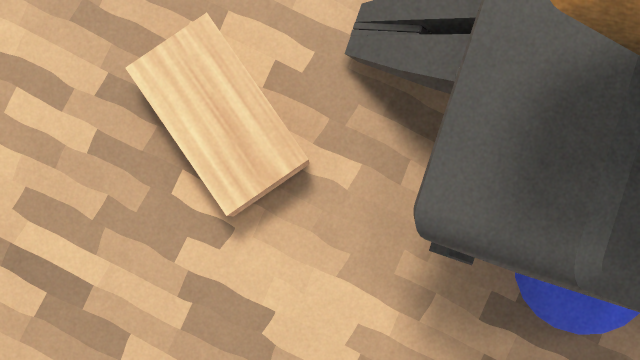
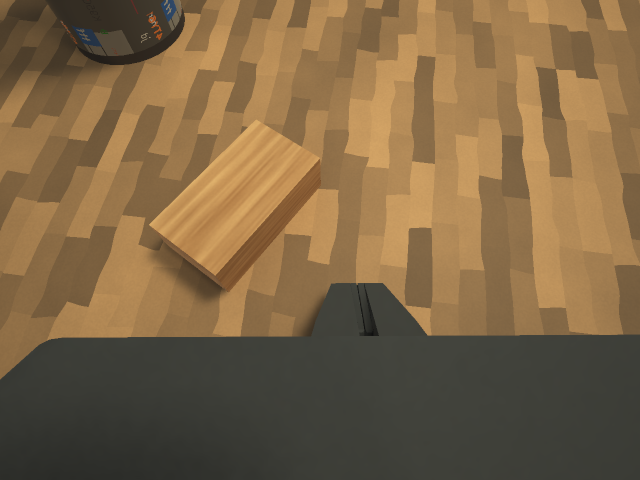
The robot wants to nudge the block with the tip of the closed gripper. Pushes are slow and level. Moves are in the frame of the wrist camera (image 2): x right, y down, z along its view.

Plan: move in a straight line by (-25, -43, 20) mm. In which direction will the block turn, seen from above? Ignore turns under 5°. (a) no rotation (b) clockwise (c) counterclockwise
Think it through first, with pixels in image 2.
The push goes from (356, 290) to (286, 170).
In image 2, it goes mostly up.
The center of mass is at (242, 203). Projected to the push's height, it's at (244, 208).
The push's line passes right of the center of mass.
Pushing up, right of the center of mass, turns it counterclockwise.
Answer: c

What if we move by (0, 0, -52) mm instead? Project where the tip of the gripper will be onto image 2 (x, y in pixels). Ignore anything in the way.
(381, 325)

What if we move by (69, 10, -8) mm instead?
(584, 326)

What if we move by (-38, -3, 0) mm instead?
(239, 281)

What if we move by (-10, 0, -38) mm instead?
(329, 312)
